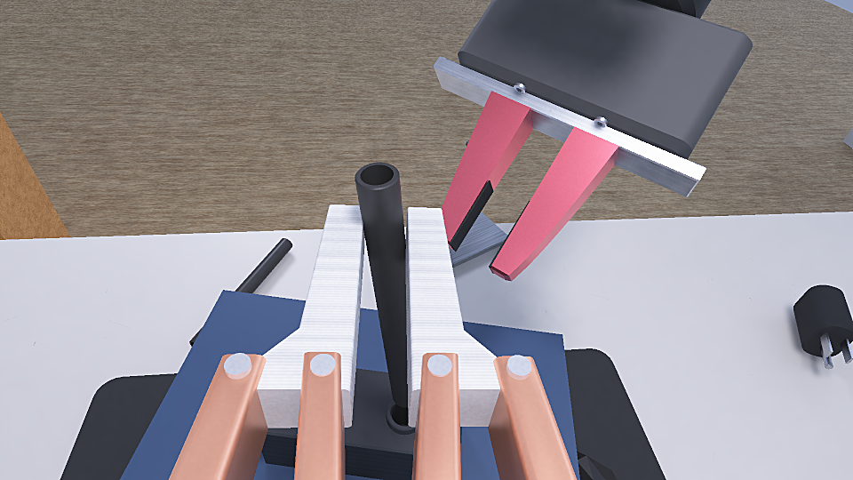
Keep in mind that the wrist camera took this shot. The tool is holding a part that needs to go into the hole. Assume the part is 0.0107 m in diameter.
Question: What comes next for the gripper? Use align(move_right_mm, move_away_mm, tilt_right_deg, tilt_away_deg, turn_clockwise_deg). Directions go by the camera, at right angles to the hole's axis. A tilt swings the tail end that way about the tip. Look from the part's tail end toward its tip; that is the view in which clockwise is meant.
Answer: align(0.3, -2.8, 6, 2, 0)
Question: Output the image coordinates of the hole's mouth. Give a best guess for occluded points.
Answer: (404, 412)
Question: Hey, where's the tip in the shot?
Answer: (405, 394)
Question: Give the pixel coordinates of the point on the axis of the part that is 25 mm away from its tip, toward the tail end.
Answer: (401, 360)
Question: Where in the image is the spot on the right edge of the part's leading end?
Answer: (419, 395)
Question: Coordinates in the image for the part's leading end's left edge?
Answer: (392, 394)
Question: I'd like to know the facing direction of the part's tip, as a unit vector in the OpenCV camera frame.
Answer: [0.03, 0.71, 0.71]
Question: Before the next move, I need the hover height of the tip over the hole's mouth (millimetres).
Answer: 8.9
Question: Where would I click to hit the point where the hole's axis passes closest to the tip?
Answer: (406, 401)
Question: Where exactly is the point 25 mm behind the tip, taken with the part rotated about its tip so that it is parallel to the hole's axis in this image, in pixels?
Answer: (409, 358)
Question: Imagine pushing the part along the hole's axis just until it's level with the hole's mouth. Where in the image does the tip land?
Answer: (404, 405)
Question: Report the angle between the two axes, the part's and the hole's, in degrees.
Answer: 7
